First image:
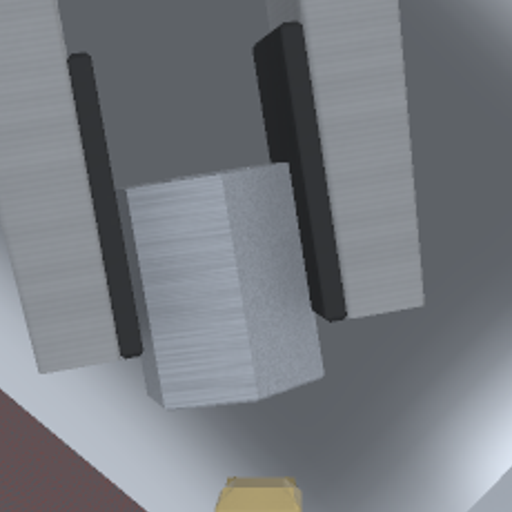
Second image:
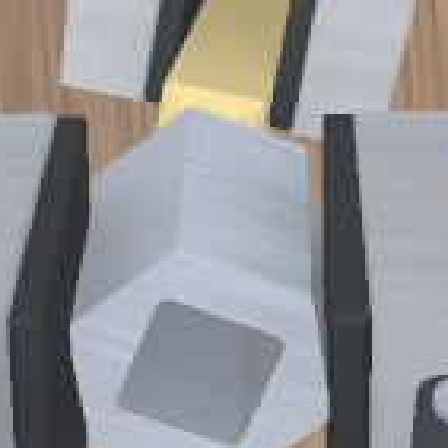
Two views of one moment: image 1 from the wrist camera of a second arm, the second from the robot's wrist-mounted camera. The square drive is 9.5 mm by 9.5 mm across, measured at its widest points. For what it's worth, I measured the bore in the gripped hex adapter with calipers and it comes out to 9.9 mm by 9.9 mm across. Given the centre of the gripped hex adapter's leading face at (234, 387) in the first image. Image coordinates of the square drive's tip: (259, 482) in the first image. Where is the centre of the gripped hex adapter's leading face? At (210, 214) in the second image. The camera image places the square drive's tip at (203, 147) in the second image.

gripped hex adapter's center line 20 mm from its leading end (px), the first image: (204, 210)
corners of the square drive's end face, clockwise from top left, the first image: (227, 475), (294, 475), (293, 489), (222, 489)
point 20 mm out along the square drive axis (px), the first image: (258, 304)
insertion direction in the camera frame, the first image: [0.00, 1.00, 0.09]
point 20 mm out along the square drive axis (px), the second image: (155, 267)
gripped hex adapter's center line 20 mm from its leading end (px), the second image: (201, 344)
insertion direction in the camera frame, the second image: [0.16, -0.33, 0.93]
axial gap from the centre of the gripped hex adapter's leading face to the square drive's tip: 10.7 mm
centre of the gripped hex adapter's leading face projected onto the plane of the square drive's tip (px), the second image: (233, 153)
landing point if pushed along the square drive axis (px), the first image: (235, 482)
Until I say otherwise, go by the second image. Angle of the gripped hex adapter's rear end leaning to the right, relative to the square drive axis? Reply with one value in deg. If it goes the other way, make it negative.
+8.1
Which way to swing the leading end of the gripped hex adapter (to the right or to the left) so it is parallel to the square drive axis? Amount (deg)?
right, 8.1°
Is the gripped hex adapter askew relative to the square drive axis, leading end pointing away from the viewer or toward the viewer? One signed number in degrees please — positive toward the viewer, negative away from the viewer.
-5.0
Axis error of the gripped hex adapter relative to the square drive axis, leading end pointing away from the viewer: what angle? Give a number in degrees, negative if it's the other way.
+5.0
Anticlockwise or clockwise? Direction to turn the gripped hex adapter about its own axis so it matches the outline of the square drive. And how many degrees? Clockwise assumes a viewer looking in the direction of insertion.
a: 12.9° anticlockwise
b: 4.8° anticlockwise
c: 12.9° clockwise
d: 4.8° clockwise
a
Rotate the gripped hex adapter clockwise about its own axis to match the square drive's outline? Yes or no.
no
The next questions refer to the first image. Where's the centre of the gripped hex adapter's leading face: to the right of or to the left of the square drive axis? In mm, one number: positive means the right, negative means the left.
-2.7
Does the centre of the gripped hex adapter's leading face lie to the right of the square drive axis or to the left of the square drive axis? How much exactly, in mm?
left, 2.7 mm
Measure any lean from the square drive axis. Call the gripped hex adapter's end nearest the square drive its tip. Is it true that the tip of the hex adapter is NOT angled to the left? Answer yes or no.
yes
